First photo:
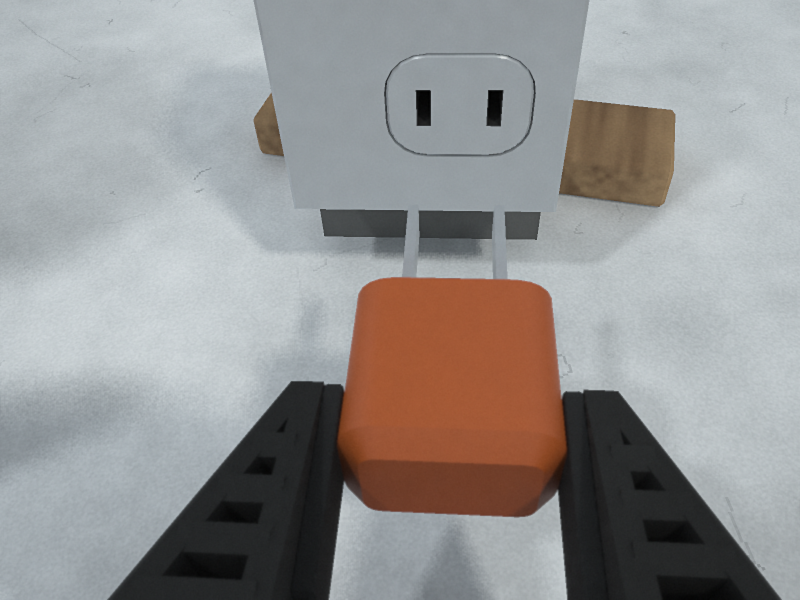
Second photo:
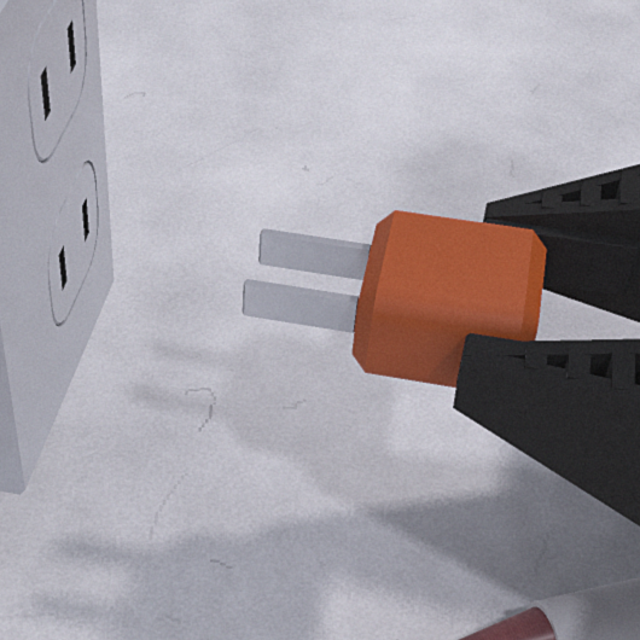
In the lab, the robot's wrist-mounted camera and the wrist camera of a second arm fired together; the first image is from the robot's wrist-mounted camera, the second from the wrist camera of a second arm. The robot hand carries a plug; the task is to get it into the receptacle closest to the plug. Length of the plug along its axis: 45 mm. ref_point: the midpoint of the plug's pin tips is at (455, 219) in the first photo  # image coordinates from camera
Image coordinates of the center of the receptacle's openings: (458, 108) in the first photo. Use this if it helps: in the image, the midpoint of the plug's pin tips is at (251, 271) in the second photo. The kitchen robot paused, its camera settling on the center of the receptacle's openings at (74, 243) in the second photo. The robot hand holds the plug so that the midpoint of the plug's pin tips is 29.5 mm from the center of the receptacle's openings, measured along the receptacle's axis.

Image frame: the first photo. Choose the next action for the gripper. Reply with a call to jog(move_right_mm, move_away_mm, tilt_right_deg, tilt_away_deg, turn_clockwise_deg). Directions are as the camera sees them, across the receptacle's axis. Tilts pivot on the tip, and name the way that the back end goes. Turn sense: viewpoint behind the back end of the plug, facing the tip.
jog(0.1, 0.0, 0, 0, 0)
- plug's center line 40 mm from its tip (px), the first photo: (450, 452)
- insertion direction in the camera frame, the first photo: [0.07, -0.75, 0.66]
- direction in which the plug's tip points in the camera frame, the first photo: [0.07, -0.75, 0.66]
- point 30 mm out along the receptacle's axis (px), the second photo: (254, 271)
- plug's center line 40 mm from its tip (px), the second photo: (504, 310)
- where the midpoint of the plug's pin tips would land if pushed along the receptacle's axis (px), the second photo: (74, 244)
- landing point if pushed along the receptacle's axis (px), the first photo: (458, 108)

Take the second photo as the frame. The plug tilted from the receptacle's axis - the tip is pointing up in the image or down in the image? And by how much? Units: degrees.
0 deg
